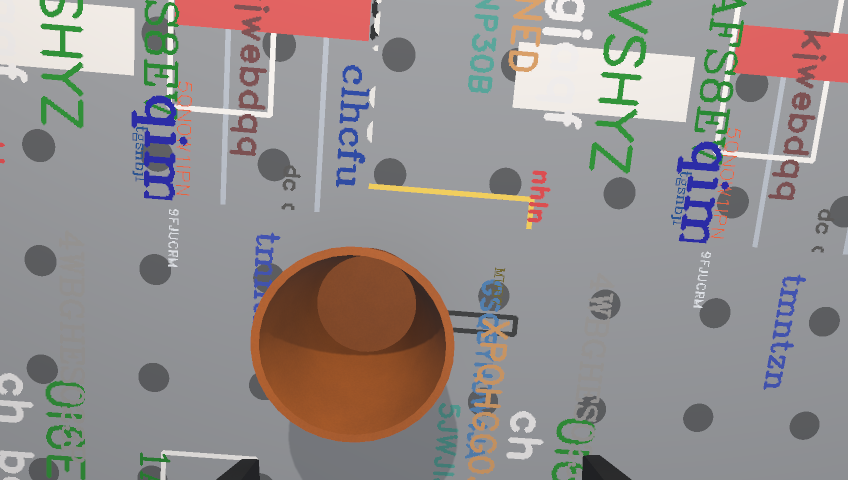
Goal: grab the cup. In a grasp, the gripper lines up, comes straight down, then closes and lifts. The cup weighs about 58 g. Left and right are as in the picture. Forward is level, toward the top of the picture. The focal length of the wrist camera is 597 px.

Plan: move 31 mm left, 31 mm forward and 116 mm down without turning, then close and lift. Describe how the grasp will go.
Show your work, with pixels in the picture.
Open fingertips: [255, 273] and [449, 272]
Their height above the table: 38 mm
Way in: clear.
The fingers overlap it by 34 mm from their tips.
Width at the pads: 77 mm
Once gripped, the pads press on it about 20° from head-on.
Weight: about 58 g
Center of mass: [361, 320], 24 mm horizontally from the middle of where it's gripped
The pads can hold that.
Answer: It's held firmly, and lifts cleanly.

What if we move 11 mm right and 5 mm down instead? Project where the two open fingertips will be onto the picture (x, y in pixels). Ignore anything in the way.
[301, 462] and [615, 459]

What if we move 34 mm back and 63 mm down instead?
[305, 466] and [534, 463]

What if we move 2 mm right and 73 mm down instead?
[313, 373] and [537, 370]
